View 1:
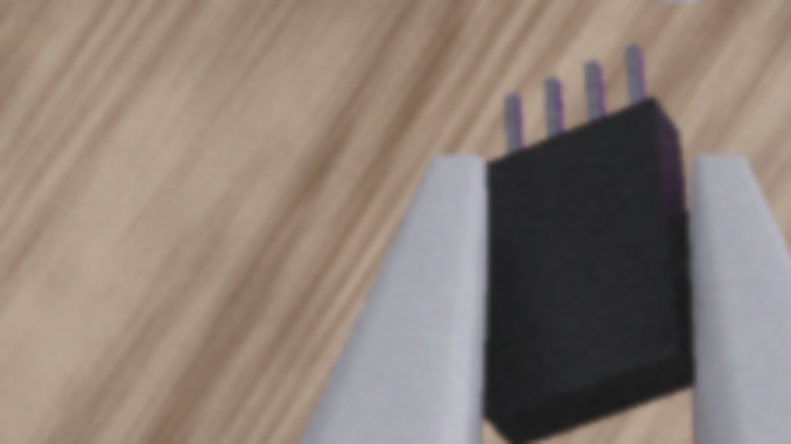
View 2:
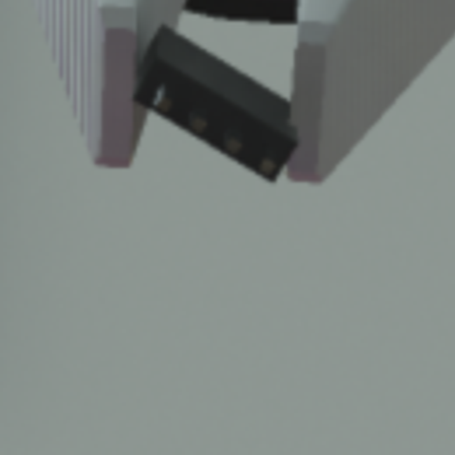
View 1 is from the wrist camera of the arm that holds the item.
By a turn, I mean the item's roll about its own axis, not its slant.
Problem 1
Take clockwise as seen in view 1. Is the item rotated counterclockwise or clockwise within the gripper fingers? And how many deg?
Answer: Counterclockwise, 27 degrees
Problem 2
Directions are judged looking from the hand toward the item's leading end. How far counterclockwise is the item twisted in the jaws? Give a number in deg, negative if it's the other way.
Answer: 27
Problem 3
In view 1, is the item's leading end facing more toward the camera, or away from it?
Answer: Away
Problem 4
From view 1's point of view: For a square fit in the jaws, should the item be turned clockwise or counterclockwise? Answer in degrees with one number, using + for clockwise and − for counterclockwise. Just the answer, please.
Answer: 27
